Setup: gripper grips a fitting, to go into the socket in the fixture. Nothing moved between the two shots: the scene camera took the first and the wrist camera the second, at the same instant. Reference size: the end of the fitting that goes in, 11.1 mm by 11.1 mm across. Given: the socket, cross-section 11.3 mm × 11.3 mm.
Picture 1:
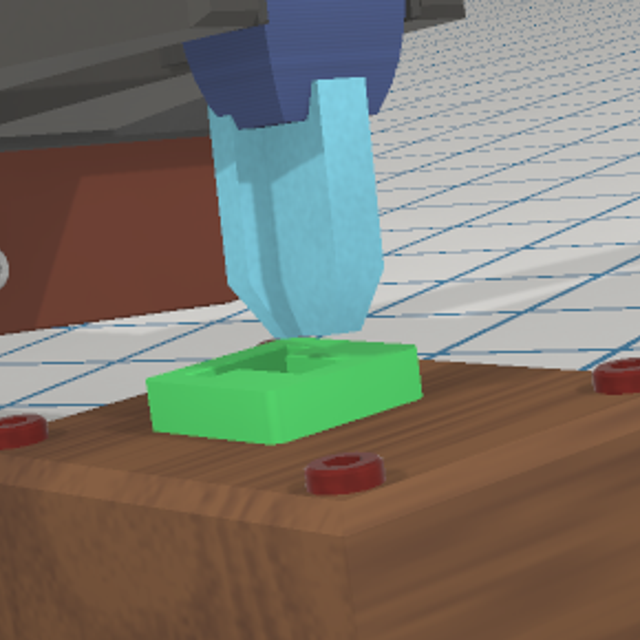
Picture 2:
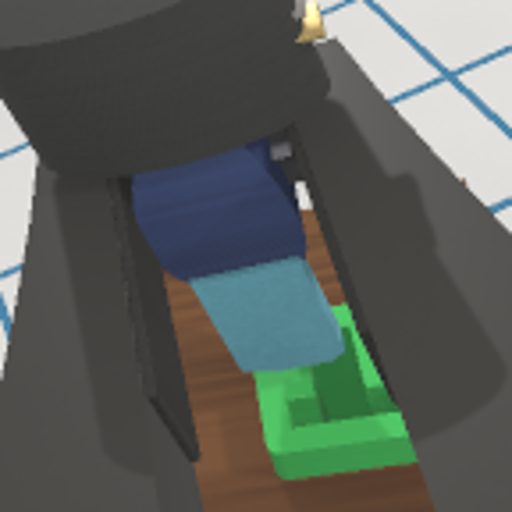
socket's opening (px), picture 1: (280, 362)
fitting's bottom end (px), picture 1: (325, 333)
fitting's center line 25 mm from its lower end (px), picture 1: (293, 30)
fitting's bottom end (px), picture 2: (299, 341)
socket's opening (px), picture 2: (334, 372)
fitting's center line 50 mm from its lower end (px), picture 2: (131, 30)
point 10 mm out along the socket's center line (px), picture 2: (315, 310)
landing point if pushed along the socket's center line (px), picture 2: (303, 353)
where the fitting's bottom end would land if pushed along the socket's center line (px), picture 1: (328, 357)

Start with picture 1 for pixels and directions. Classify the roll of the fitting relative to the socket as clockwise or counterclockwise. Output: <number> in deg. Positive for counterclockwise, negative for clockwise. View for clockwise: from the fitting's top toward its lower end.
-3

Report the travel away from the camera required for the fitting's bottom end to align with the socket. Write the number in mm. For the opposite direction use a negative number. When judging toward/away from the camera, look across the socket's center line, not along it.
0

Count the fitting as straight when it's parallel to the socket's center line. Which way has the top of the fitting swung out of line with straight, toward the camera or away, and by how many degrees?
Away from the camera, 7°

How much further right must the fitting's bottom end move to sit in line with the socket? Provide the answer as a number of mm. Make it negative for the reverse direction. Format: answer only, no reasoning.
-4
